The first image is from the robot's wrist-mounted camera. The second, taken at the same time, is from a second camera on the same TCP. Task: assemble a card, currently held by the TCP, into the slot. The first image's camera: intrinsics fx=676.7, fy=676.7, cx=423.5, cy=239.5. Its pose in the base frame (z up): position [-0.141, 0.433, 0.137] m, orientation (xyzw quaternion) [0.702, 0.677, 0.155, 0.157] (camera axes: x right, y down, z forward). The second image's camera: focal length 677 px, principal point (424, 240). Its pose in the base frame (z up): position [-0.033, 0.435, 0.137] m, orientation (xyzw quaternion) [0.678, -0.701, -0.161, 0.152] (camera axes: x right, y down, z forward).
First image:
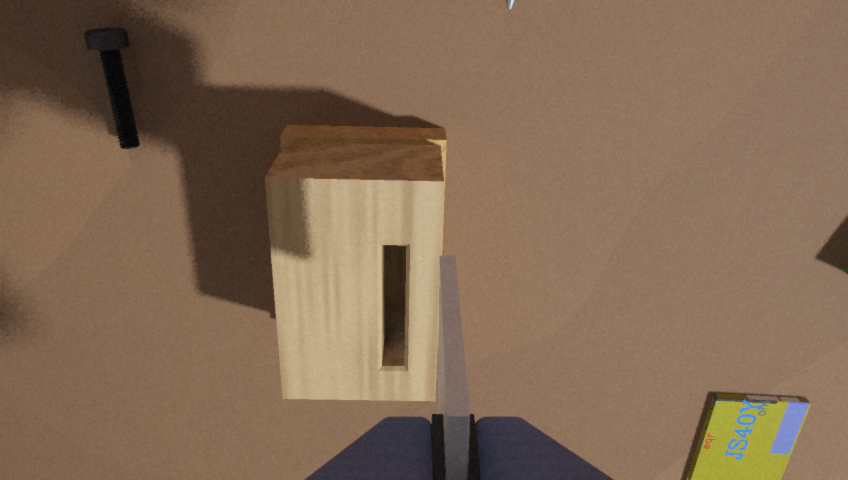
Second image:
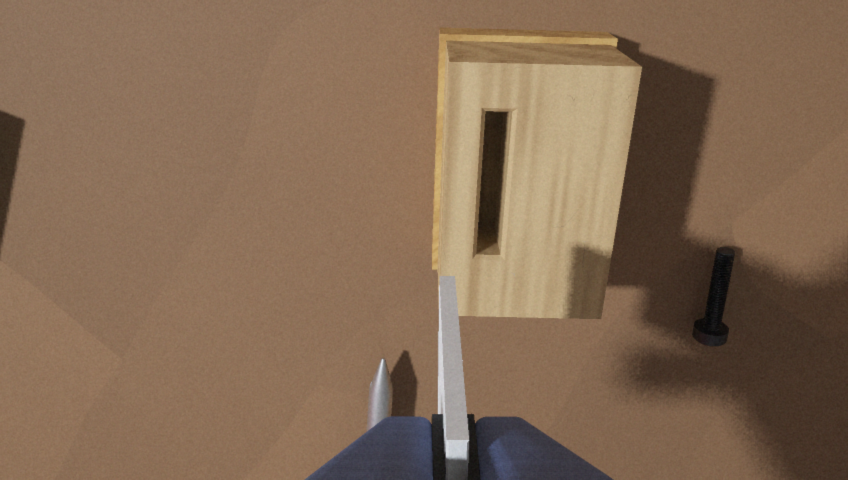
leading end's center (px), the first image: (446, 331)
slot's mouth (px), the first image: (393, 310)
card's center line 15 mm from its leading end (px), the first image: (449, 400)
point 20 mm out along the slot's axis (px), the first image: (389, 375)
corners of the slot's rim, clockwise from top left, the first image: (381, 246), (406, 247), (404, 368), (381, 367)
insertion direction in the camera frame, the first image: [-0.01, -0.43, 0.90]
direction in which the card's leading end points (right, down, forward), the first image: [0.00, -0.43, 0.90]
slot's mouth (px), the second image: (493, 188)
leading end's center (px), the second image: (445, 349)
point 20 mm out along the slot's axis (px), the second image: (505, 238)
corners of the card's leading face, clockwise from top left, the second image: (439, 275), (454, 275), (451, 416), (437, 416)
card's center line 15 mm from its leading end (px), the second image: (449, 420)
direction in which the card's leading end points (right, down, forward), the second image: [0.00, -0.43, 0.90]
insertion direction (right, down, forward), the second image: [0.01, -0.43, 0.90]
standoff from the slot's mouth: 28.1 mm
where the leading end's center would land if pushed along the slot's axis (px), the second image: (442, 259)
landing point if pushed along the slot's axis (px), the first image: (440, 244)
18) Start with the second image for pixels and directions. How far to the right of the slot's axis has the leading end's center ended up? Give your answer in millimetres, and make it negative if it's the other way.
-10.5
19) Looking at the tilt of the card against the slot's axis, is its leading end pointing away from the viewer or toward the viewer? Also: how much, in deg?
0°
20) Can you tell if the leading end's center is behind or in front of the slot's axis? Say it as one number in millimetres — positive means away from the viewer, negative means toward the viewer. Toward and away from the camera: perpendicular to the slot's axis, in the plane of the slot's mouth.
12.3
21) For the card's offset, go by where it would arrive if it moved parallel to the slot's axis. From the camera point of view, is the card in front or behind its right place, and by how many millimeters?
Behind, 12.3 mm
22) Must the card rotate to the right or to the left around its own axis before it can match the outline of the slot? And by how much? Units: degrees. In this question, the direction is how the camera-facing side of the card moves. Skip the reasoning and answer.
1° right
